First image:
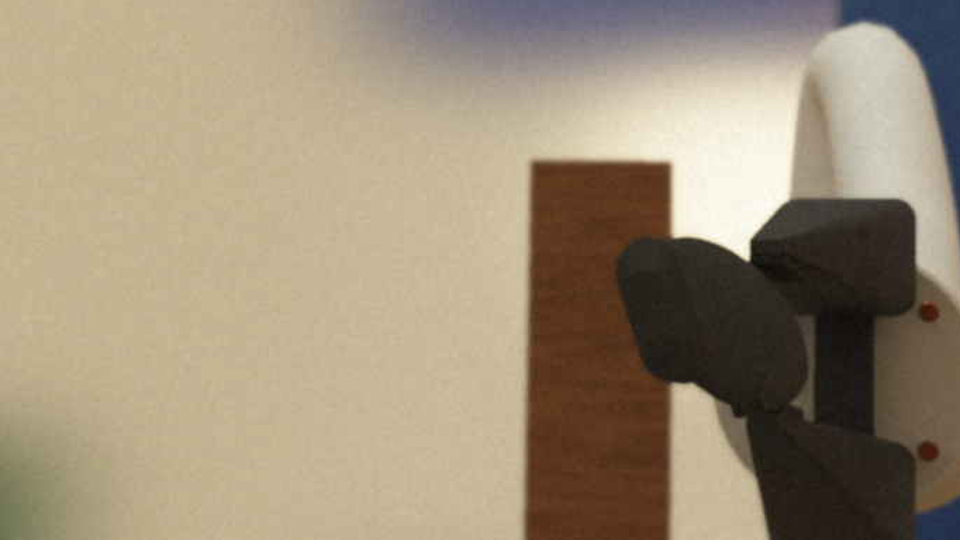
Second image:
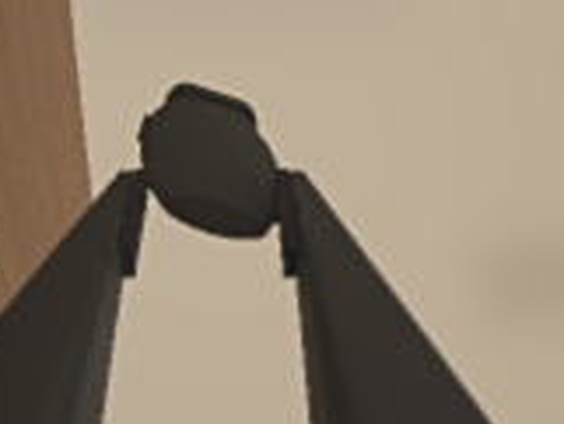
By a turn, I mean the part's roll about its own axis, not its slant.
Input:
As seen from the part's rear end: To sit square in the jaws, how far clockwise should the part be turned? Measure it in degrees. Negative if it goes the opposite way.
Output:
-20
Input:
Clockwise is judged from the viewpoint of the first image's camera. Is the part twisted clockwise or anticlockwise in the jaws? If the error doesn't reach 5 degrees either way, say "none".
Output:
anticlockwise
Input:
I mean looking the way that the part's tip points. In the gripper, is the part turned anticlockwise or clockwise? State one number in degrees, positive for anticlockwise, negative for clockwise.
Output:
-20
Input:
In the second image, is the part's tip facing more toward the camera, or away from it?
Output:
away
